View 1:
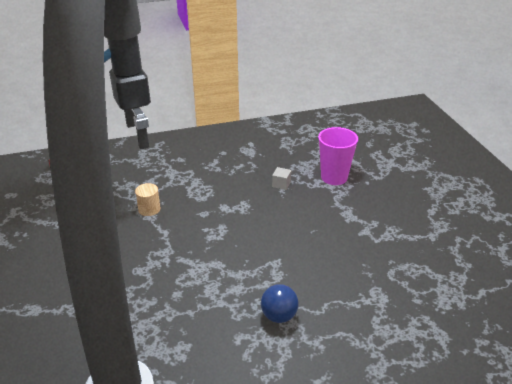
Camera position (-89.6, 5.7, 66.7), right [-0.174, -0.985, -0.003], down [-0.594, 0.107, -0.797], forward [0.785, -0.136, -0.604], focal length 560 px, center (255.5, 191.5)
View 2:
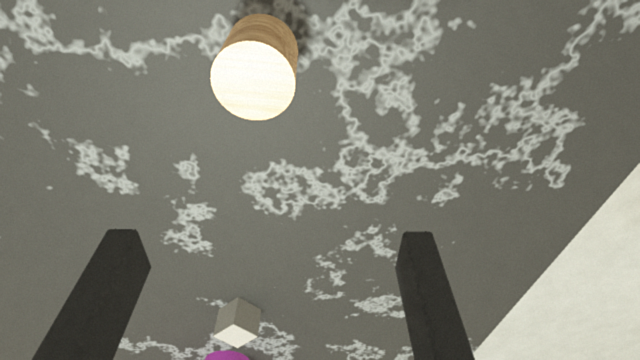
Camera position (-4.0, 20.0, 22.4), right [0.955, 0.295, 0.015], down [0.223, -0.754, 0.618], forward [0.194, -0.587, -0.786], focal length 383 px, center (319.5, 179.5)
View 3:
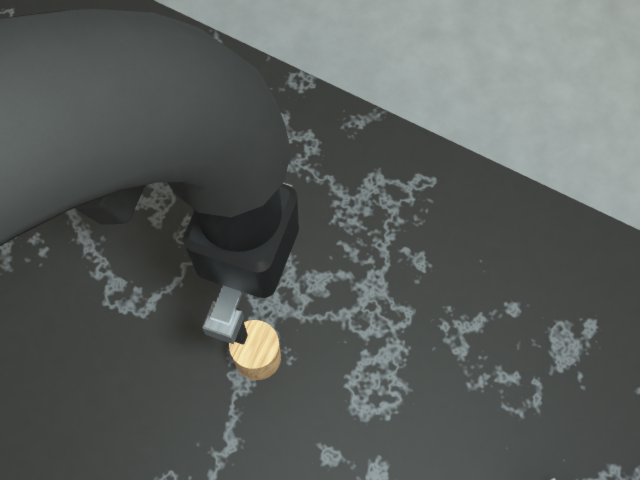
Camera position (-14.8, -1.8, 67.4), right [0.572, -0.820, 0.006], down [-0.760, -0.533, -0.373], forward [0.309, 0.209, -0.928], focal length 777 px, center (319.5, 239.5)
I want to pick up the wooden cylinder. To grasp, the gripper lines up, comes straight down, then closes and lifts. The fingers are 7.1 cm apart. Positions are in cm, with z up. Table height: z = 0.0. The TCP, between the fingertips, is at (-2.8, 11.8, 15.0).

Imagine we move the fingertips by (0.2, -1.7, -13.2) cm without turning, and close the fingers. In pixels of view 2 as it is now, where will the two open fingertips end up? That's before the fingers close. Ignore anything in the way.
(226, 93) and (348, 95)

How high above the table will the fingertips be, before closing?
1.7 cm

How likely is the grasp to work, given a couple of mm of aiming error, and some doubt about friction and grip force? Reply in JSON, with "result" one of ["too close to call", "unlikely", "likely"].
{"result": "unlikely"}
